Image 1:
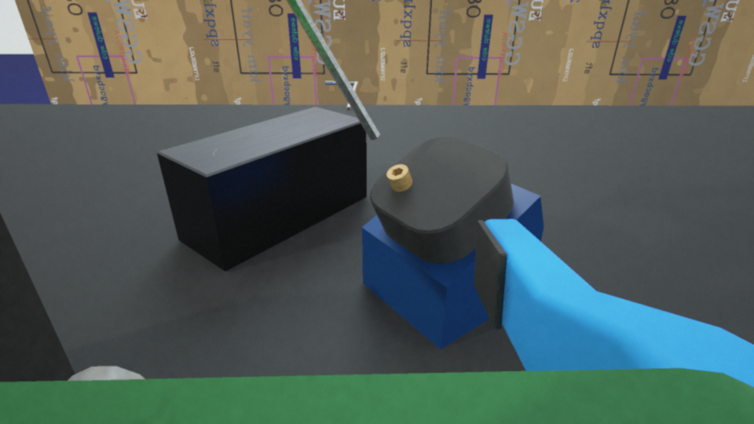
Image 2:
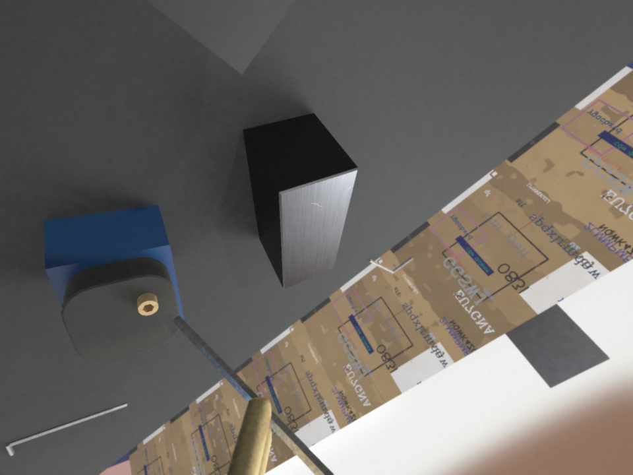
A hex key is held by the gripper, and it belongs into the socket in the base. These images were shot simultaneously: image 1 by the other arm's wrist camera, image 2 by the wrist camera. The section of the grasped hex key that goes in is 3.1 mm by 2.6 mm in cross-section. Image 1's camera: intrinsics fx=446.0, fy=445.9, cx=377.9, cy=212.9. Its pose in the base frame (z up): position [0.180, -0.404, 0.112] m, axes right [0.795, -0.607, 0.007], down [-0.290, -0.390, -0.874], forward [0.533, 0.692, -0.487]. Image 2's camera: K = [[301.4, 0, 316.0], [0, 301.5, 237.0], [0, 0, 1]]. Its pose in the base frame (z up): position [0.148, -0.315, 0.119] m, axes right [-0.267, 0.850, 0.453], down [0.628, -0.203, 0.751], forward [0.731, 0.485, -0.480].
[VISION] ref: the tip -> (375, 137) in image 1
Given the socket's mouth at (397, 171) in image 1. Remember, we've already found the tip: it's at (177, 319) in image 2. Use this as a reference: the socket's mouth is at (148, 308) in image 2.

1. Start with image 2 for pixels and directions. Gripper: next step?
Tilt the hex key's back end 16° to the left, pivoting on its tip. Roll it 9° anticlockwise, as seen from its back end. Move the hex key 7.4 mm to the left and 1.5 mm toward the viewer. Then guide it straight in.
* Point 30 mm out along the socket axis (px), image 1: (359, 74)
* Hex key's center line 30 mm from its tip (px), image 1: (314, 36)
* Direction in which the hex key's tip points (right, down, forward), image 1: [0.49, 0.75, 0.45]
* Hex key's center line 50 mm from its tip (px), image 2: (277, 424)
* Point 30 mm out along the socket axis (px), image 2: (161, 376)
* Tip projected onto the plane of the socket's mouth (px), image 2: (172, 304)
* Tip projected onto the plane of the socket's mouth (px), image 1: (384, 160)
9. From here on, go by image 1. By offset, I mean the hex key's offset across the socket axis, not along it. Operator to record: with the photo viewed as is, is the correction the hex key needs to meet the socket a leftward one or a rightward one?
Rightward
